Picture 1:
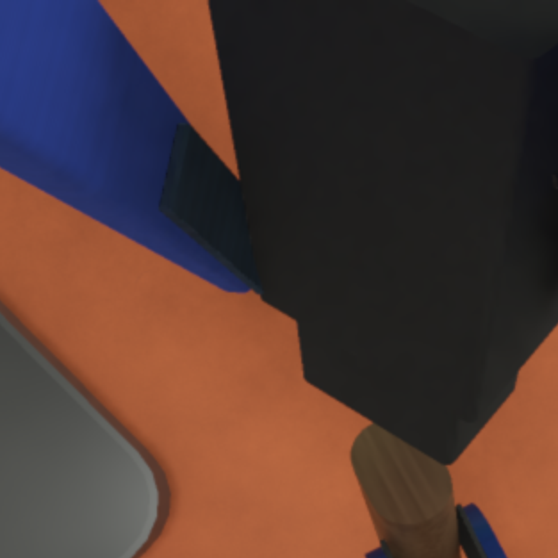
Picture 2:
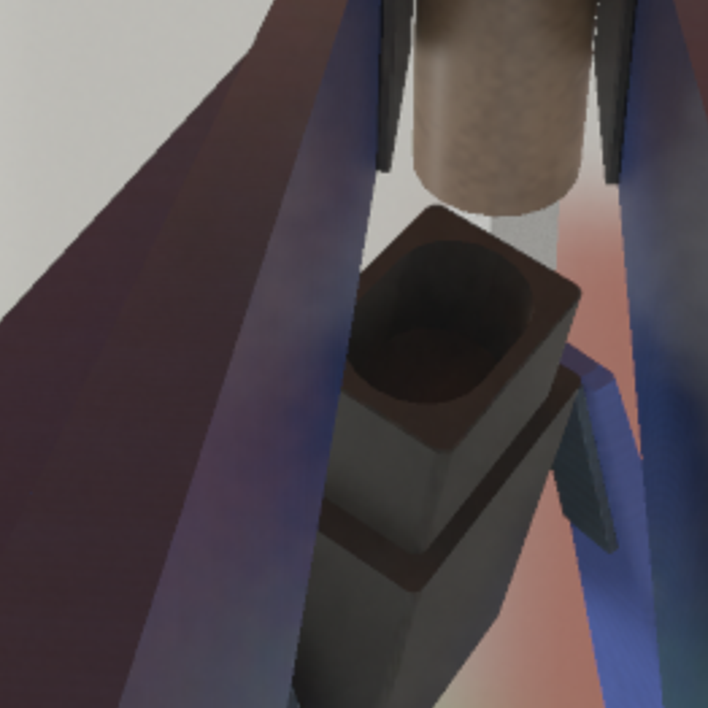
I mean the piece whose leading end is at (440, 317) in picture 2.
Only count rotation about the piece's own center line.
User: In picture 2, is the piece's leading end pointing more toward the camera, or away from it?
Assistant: toward

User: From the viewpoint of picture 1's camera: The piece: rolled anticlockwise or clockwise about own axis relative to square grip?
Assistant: clockwise

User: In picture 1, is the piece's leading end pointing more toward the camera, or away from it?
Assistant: away

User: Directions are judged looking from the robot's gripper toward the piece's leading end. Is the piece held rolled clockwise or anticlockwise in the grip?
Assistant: clockwise
